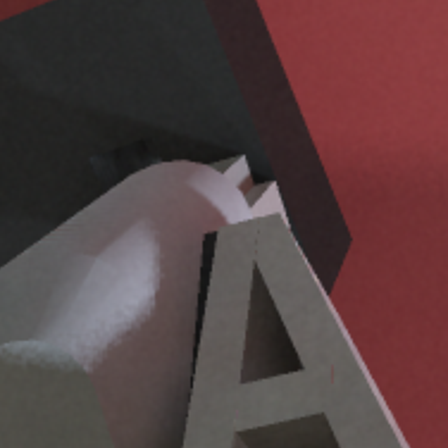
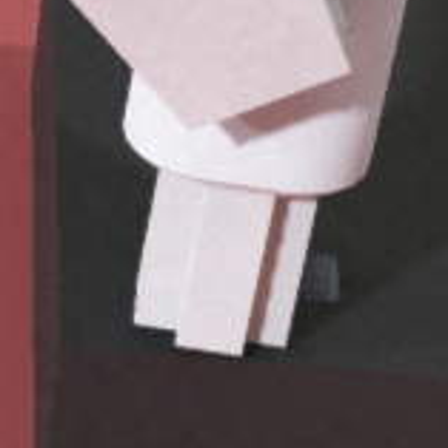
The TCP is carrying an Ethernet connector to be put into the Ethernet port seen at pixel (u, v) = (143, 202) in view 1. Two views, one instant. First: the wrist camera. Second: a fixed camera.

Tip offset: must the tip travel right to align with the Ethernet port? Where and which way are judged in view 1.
No

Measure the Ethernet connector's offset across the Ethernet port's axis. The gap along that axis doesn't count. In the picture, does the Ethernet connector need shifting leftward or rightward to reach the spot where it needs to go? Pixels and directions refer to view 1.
It needs shifting leftward.

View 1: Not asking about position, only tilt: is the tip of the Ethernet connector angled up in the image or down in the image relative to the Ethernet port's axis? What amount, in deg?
Down, 3°

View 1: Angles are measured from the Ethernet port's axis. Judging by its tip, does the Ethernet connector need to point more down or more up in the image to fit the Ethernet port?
up

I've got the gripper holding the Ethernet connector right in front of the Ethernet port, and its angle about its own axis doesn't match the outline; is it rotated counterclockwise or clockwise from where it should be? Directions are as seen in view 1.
It's rotated 4° clockwise from where it should be.

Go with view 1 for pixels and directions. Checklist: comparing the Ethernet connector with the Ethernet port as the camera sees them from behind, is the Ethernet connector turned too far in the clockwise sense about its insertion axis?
Yes

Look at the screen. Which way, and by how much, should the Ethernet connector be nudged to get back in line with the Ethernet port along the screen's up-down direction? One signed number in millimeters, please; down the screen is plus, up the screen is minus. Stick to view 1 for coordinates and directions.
-0.9 mm

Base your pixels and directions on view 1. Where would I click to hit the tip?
[231, 217]

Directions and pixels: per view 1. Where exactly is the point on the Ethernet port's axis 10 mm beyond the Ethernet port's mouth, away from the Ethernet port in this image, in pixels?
[109, 235]

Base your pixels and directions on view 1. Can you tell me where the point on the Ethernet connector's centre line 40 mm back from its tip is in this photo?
[88, 378]

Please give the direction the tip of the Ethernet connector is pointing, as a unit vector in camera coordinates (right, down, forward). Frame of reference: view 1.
[0.15, -0.14, 0.98]

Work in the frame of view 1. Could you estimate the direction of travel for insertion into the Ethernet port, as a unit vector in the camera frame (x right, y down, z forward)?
[0.16, -0.20, 0.97]

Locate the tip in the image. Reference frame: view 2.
[210, 315]

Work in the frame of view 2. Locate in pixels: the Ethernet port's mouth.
[260, 272]

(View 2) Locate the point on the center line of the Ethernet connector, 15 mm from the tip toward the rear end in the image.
[245, 147]

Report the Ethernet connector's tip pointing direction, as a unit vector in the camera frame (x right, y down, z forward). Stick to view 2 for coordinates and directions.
[-0.10, 0.80, 0.59]

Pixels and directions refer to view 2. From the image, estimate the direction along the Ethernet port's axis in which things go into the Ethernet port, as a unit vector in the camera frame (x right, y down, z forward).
[-0.05, 0.82, 0.57]

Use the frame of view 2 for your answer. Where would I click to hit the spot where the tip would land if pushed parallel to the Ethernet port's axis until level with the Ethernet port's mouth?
[209, 321]

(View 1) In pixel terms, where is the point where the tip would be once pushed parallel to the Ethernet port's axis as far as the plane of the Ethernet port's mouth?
[232, 215]
